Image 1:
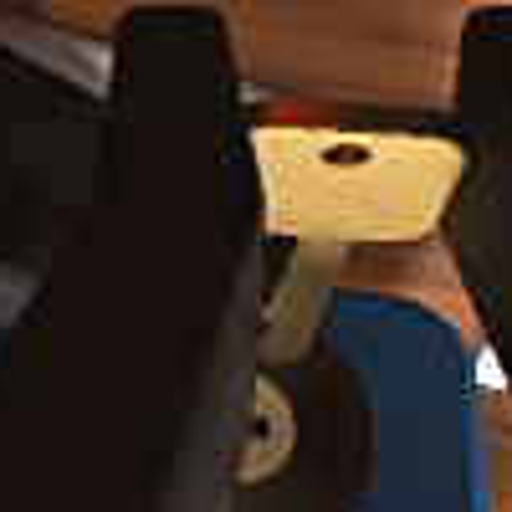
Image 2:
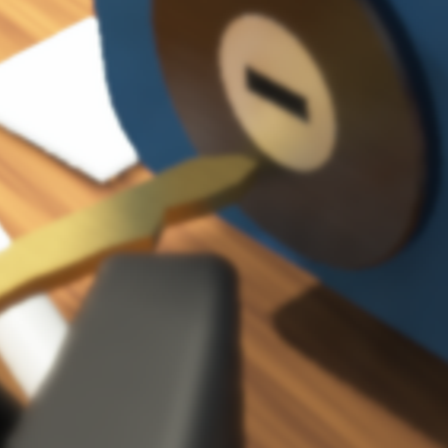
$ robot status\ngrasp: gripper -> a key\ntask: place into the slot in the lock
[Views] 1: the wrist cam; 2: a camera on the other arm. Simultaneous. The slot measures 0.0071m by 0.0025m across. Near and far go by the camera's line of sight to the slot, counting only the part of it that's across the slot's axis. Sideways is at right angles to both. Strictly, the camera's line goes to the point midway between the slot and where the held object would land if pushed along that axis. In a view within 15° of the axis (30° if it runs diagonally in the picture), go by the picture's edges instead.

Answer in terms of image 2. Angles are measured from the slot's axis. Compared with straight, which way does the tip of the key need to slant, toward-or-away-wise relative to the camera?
Toward the camera

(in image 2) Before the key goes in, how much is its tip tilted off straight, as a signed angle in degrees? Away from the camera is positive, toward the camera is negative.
+6°

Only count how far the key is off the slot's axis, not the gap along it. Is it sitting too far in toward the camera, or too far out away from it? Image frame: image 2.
Too far out away from it

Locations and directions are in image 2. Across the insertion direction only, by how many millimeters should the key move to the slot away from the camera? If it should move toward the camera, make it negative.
-8.4 mm

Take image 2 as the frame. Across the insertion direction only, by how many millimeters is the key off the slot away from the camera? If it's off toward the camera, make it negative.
+8.4 mm

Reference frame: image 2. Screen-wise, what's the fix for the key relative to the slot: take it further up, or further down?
Take it further up on the screen.

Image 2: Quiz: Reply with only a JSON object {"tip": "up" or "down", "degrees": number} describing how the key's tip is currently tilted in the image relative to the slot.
{"tip": "down", "degrees": 3}

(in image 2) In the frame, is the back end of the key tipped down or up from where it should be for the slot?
up

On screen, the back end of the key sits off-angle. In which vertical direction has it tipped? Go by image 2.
Up
